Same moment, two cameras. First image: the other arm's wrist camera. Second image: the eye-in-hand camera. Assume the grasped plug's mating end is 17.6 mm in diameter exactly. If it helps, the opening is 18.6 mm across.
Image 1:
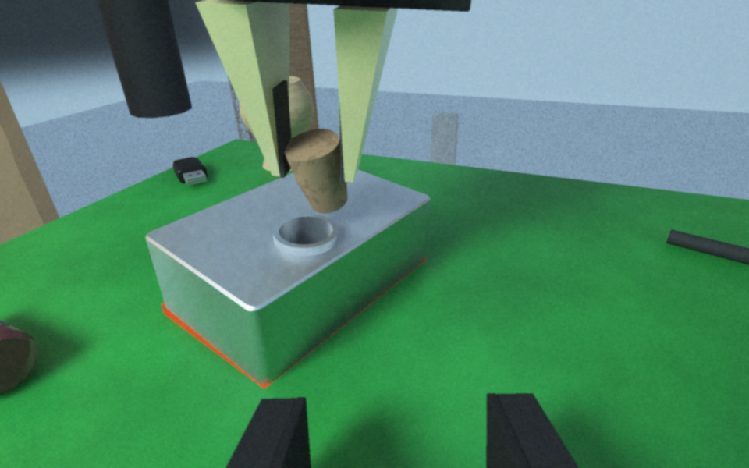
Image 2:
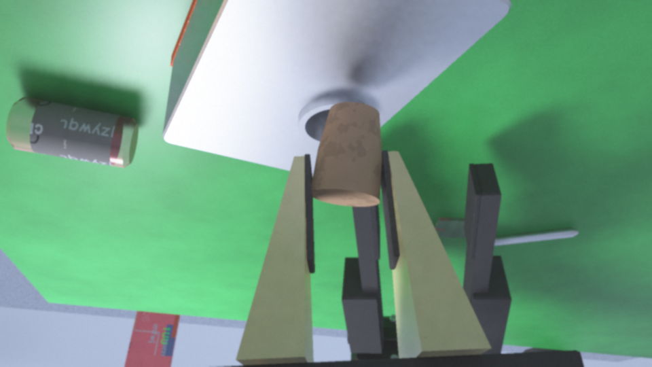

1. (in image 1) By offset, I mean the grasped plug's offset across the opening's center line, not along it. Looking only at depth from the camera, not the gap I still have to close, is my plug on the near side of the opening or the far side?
It's on the far side.
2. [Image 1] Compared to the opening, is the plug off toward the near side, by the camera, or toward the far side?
Toward the far side, 11.8 mm.
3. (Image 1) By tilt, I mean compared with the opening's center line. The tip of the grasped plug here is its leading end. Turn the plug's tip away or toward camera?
toward
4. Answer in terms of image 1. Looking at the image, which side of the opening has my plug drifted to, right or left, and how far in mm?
Right, 8.7 mm
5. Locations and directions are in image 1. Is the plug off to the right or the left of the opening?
It's off to the right.
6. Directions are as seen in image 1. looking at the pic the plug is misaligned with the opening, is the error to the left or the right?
to the right
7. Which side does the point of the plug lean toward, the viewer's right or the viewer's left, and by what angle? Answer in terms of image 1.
The viewer's right, 13°
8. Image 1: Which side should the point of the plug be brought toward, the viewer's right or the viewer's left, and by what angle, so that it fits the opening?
The viewer's left, 13°
